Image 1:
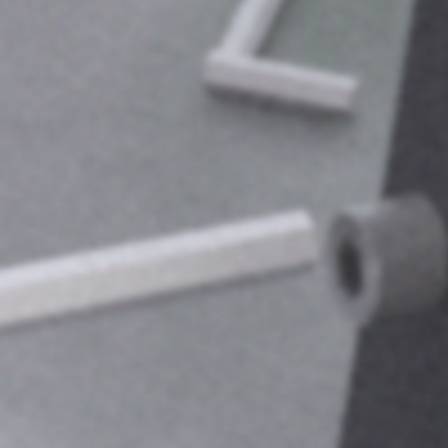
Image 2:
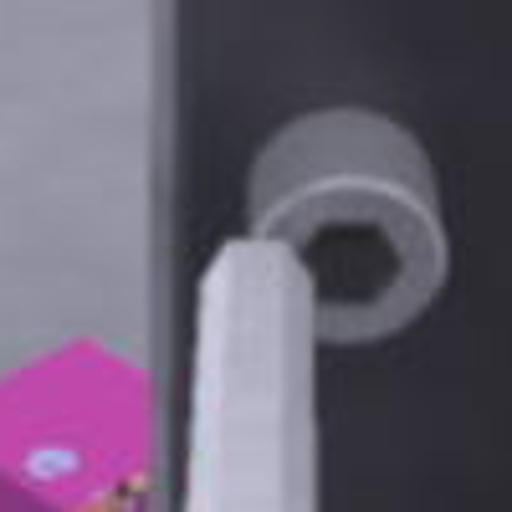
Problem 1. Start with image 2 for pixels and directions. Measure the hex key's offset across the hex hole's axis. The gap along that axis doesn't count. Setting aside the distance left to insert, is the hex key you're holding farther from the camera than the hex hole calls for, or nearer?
Nearer
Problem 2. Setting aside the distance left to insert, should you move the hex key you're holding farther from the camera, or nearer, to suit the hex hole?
Farther
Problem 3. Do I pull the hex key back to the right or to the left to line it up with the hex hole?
right
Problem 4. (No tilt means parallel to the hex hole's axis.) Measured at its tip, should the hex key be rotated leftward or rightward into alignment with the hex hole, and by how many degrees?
Leftward, 2°
